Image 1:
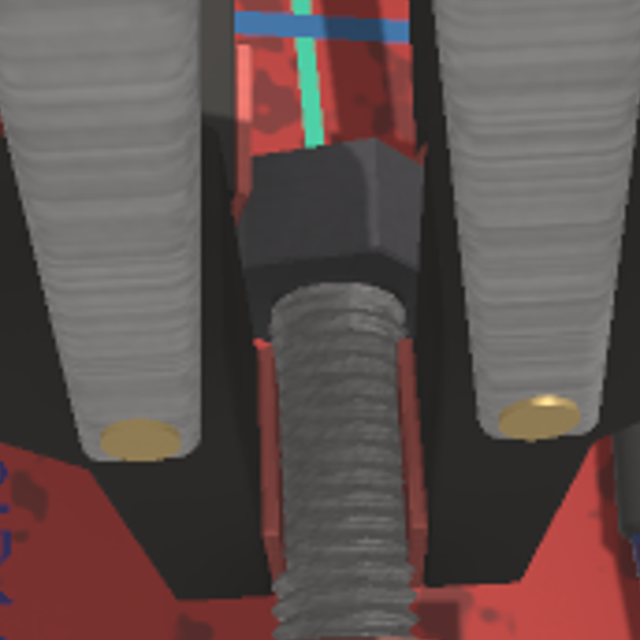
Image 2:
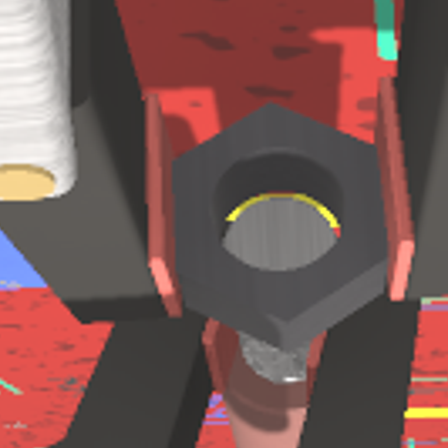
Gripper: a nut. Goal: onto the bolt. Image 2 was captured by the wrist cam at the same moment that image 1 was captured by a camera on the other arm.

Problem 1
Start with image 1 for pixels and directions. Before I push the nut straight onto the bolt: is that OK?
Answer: Yes. It's lined up and straight, so push it straight on.
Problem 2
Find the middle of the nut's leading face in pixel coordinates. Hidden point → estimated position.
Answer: (337, 308)
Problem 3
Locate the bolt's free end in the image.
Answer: (337, 310)
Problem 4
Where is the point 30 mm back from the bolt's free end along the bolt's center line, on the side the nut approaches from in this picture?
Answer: (330, 22)
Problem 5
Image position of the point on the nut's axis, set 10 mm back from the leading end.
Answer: (335, 207)
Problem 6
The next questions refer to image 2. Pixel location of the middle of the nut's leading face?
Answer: (280, 248)
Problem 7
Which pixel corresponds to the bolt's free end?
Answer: (280, 248)
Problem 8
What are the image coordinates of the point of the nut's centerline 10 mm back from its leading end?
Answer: (278, 208)
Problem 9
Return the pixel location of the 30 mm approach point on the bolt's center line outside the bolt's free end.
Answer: (270, 105)
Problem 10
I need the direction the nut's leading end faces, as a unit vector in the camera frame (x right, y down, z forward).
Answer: [0.03, 0.40, 0.92]
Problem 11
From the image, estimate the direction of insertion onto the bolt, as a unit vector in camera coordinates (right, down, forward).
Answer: [0.03, 0.40, 0.92]
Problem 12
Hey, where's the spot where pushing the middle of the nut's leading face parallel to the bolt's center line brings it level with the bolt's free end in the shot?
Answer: (280, 248)
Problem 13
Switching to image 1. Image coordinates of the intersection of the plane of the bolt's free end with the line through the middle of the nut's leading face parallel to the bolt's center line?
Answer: (337, 310)
